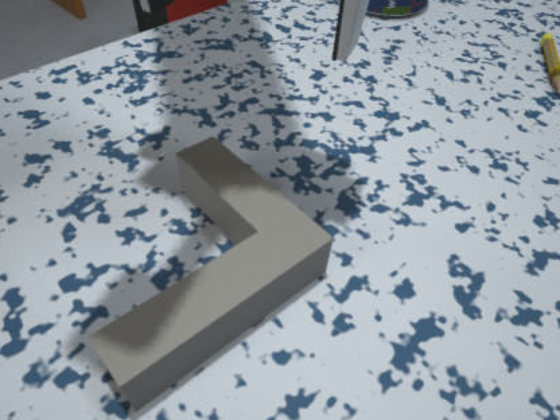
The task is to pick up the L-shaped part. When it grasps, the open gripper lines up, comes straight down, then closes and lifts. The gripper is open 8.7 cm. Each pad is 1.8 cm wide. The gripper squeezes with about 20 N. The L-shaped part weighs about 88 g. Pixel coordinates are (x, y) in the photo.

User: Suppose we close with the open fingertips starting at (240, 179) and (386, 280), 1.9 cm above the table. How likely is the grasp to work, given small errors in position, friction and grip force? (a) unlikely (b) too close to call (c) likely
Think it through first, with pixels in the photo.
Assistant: Way in: a finger hits the L-shaped part at (225, 176).
Answer: a
